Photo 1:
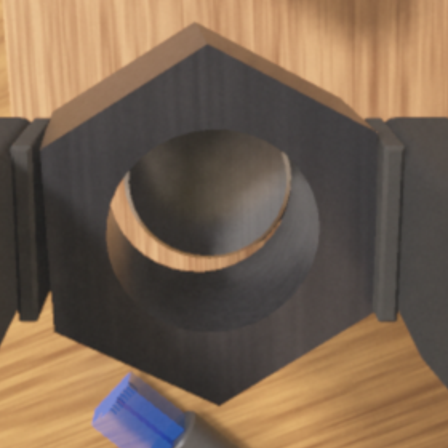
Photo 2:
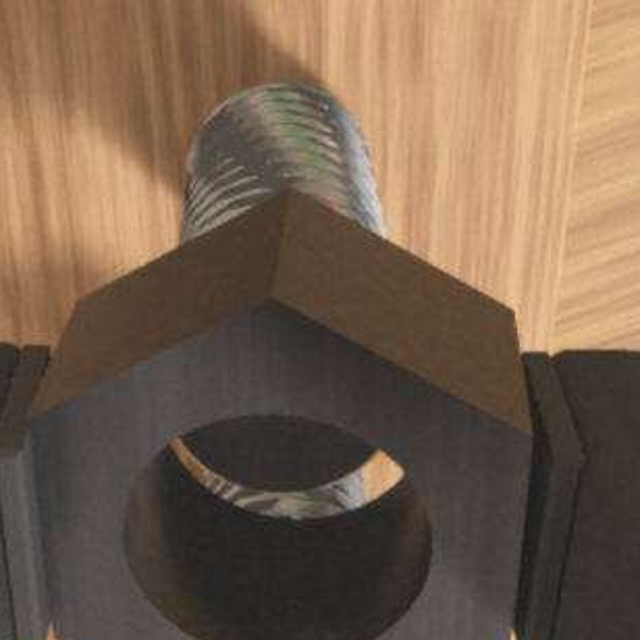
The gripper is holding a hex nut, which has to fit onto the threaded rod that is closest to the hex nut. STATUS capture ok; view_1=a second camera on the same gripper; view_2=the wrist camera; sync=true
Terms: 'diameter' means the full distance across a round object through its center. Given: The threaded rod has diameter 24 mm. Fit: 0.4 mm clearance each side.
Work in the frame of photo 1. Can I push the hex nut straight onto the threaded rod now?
No. Swing the hex nut's rear end 4.8° to the left, pivoting on its leading end. Shift the hex nut 0.9 mm to the right. Then push it straight on.
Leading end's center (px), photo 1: (200, 184)
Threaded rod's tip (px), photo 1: (207, 180)
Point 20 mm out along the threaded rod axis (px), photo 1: (207, 225)
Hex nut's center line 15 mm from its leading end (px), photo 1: (209, 218)
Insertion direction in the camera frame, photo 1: [0.00, -0.23, 0.97]
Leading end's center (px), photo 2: (293, 410)
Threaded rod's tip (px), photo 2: (283, 399)
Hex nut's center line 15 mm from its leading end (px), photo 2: (280, 505)
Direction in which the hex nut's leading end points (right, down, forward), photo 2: [0.10, -0.54, 0.83]
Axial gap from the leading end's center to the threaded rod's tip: 1.9 mm
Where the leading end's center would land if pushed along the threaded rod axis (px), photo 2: (293, 399)
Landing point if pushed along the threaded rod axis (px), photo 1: (200, 181)
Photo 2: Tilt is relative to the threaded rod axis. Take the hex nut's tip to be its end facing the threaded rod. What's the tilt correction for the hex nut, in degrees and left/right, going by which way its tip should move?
4.7° left
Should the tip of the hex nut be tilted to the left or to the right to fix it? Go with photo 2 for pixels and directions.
The tip should be tilted to the left.
